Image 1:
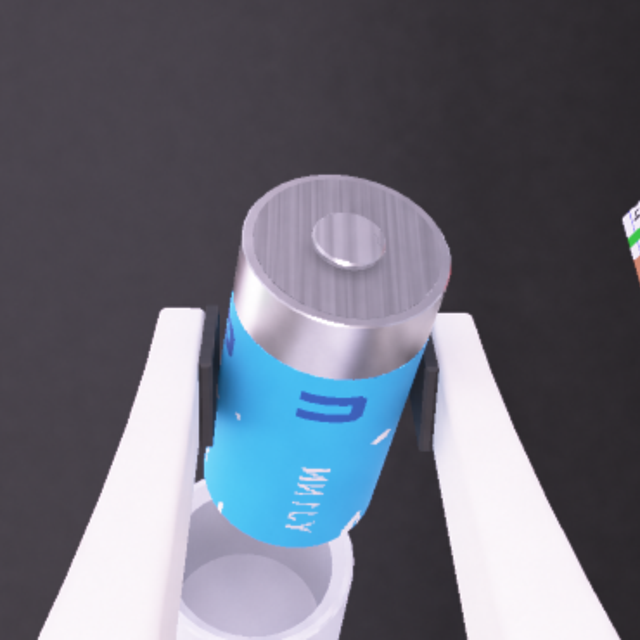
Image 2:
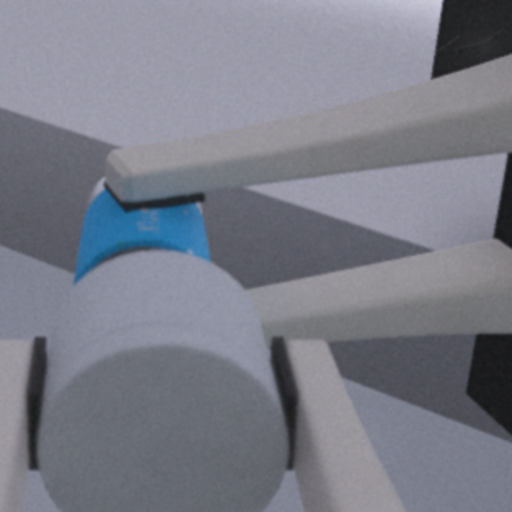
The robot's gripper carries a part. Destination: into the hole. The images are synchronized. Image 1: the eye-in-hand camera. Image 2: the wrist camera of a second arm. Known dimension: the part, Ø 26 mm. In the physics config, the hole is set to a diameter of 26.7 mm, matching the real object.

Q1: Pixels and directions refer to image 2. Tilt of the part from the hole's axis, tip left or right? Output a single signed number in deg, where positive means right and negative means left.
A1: -0.6
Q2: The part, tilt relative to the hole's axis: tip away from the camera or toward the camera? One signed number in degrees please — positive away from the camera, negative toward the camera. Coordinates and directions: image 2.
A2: -3.9
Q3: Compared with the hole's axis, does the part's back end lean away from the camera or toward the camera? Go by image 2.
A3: away
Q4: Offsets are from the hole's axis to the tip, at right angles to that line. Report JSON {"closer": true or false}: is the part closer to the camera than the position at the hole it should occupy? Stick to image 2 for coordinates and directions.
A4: {"closer": false}
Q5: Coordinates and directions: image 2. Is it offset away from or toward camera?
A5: Away
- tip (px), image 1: x=288, y=471
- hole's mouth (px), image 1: x=252, y=553
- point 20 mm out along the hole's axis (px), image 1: x=260, y=484
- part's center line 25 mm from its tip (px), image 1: x=315, y=370
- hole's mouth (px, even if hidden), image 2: x=156, y=346
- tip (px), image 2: x=144, y=308
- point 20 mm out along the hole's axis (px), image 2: x=153, y=290
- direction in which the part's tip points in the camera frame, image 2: [-0.01, 0.35, -0.94]
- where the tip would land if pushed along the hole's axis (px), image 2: x=146, y=369
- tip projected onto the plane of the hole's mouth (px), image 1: x=278, y=546
